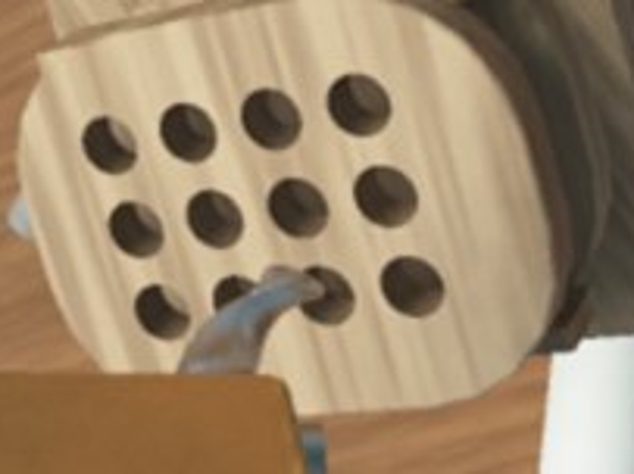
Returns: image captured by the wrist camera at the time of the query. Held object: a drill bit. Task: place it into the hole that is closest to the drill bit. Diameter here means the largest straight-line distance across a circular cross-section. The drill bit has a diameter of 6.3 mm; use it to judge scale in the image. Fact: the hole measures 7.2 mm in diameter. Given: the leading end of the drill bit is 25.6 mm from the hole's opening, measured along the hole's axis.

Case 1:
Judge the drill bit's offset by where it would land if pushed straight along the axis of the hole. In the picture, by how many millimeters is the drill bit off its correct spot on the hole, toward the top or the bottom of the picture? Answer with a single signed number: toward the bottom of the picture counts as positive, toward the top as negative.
-1.6 mm
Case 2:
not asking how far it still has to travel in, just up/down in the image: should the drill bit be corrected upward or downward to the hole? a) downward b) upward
a
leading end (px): (294, 281)
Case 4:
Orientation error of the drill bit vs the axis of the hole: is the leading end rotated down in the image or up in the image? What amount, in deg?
up, 3°
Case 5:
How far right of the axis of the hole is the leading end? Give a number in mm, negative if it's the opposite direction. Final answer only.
-0.3
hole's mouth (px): (385, 196)
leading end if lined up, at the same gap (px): (296, 297)
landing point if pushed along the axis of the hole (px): (383, 182)
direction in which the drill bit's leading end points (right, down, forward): [0.52, -0.32, 0.79]
